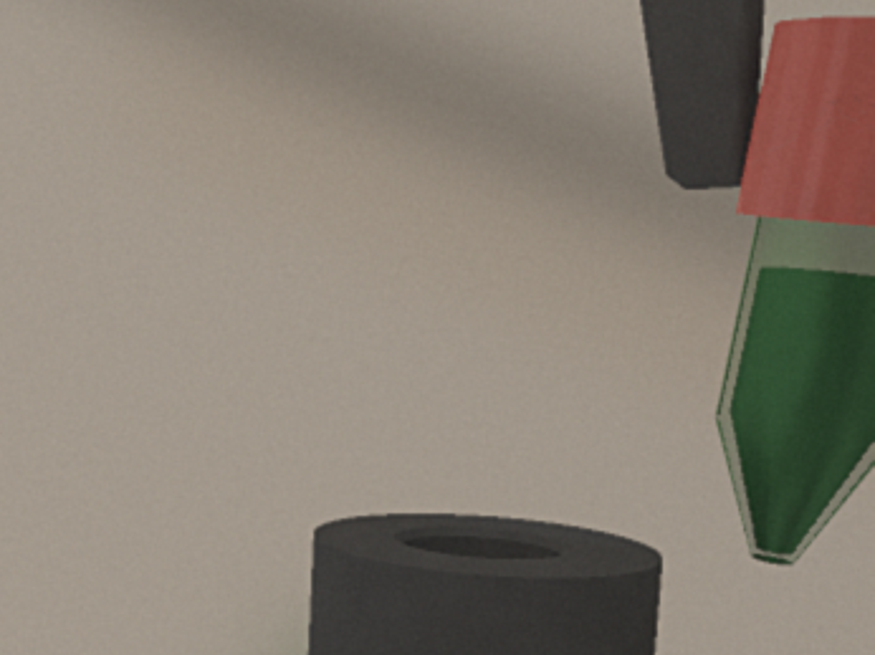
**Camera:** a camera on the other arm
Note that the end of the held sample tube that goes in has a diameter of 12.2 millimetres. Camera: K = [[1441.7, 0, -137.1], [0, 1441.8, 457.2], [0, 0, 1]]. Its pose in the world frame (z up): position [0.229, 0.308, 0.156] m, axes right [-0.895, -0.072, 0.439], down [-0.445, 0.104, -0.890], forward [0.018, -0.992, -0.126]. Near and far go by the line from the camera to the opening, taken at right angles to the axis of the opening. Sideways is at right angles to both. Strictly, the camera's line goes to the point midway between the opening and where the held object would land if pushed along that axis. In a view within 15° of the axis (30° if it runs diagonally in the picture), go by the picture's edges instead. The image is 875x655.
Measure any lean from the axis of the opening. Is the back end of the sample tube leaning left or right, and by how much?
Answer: Right, 6°
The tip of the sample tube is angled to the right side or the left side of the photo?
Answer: It is angled to the left side.
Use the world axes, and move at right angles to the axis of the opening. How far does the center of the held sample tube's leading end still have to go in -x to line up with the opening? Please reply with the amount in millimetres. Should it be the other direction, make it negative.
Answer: -19
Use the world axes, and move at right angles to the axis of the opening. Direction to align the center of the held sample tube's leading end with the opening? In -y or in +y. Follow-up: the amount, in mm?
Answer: -y, 7 mm
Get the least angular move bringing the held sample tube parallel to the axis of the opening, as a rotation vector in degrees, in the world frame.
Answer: [4, 4, -2]
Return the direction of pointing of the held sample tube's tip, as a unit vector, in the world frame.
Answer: [-0.36, -0.12, -0.92]
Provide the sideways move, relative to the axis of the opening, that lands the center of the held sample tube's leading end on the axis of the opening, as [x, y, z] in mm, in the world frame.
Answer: [18.8, -7.5, -8.8]
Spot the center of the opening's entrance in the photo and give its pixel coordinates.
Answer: (480, 542)
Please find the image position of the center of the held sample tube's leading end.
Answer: (772, 559)
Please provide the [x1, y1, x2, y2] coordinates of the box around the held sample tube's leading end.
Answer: [750, 554, 793, 565]
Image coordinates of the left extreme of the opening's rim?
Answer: (403, 535)
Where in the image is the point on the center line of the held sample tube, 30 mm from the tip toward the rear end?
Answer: (855, 190)
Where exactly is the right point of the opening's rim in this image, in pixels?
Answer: (561, 549)
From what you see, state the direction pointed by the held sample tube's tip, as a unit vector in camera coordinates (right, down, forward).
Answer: [-0.07, 0.97, 0.23]
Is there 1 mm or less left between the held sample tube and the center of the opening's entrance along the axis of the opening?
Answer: Yes
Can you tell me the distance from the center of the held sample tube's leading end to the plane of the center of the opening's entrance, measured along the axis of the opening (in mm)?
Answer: 0 mm
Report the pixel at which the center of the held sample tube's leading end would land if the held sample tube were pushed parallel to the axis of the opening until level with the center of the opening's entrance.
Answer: (771, 563)
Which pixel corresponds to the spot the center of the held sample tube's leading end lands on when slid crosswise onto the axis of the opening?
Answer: (480, 538)
